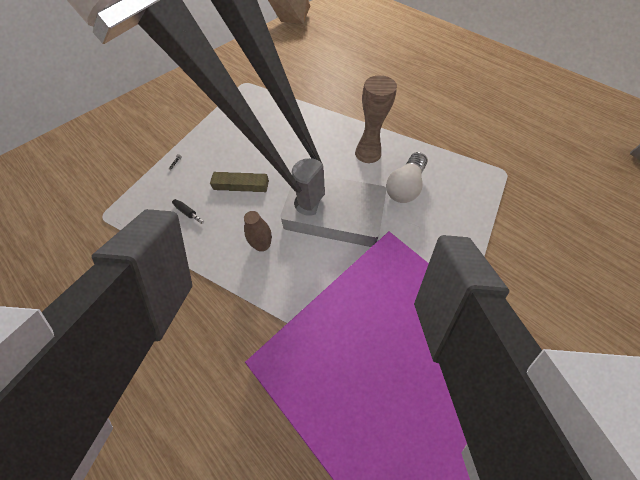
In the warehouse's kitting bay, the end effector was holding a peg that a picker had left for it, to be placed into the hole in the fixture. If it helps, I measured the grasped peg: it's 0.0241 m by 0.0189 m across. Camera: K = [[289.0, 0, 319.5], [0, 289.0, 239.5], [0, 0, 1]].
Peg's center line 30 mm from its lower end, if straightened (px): [310, 175]
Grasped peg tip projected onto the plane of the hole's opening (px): [311, 201]

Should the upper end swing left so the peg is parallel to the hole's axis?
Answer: No

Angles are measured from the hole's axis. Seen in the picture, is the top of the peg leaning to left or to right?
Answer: left
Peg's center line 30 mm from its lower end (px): [308, 175]

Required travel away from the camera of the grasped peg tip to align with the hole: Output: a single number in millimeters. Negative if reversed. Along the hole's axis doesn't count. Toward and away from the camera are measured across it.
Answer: -1

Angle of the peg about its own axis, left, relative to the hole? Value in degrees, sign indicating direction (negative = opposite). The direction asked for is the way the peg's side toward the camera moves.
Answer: 22

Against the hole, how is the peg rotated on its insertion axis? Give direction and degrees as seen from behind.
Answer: Clockwise 22°
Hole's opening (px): [309, 202]
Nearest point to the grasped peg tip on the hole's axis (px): [309, 200]
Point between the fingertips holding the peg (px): [310, 179]
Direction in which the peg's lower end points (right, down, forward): [0.05, 0.46, 0.88]
